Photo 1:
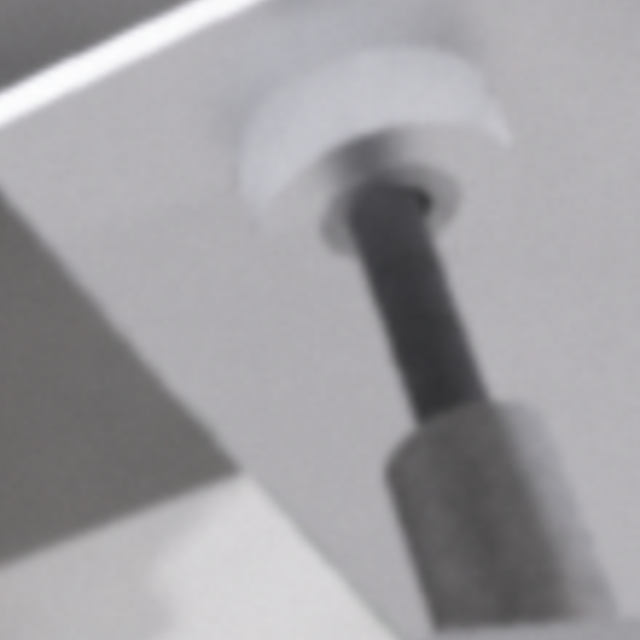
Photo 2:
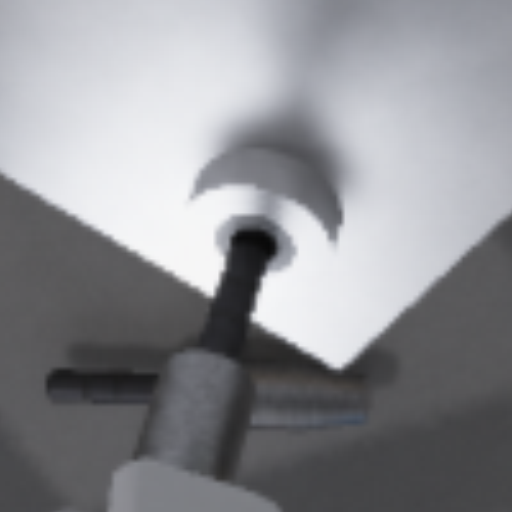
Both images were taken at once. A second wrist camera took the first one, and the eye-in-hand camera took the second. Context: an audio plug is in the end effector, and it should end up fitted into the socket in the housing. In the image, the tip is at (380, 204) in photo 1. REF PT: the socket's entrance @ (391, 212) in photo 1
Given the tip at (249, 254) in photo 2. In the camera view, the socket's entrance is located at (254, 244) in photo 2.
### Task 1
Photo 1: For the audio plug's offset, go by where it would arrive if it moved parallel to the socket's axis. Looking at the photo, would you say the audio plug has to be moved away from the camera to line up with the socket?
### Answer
Yes
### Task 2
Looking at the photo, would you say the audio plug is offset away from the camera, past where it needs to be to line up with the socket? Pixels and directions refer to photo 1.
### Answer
No
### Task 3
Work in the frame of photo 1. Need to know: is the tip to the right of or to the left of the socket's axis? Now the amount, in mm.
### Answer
0.3 mm left
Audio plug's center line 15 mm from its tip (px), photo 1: (474, 473)
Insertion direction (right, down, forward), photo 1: [-0.31, -0.68, 0.66]
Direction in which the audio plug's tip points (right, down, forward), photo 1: [-0.31, -0.68, 0.66]
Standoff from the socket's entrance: 0.2 mm
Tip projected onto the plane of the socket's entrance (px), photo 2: (249, 252)
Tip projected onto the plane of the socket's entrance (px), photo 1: (379, 201)
